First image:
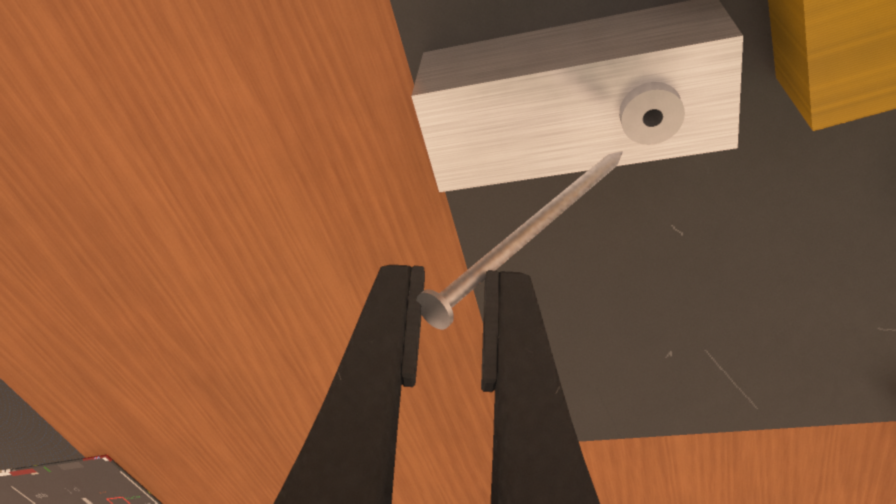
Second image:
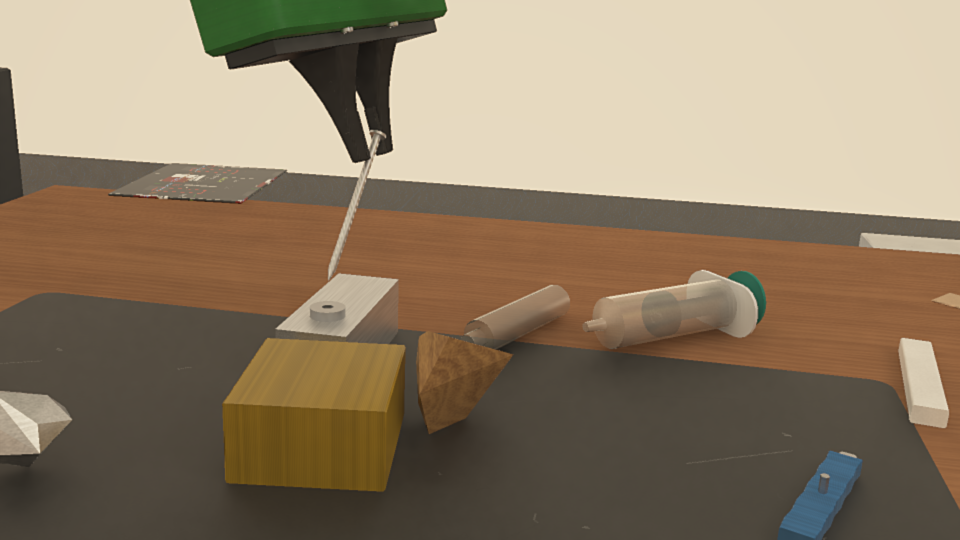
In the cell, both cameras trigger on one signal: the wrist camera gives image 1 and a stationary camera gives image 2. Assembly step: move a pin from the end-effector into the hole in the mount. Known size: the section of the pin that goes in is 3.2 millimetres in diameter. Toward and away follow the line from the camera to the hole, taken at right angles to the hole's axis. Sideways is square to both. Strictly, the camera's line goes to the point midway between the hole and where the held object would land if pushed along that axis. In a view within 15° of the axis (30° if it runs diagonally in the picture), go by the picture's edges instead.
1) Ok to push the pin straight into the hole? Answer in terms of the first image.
No. Tilt the pin's tail end 31° right and 16° to the far side, pivoting on its tip. Move the pin 8.4 mm right and 1.1 mm to the near side. Then push it straight in.
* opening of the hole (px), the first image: (652, 118)
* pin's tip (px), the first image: (621, 152)
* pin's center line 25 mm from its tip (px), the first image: (564, 200)
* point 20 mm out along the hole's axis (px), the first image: (668, 164)
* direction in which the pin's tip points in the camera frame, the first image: [0.63, -0.49, 0.61]
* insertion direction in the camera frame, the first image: [0.08, -0.64, 0.76]
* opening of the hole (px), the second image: (327, 306)
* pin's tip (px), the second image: (328, 280)
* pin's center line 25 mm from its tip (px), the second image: (347, 223)
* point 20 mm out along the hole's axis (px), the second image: (327, 258)
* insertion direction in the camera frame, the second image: [-0.04, 0.95, 0.29]
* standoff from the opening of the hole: 8.4 mm
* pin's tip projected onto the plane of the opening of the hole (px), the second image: (328, 299)
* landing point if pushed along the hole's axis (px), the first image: (617, 133)
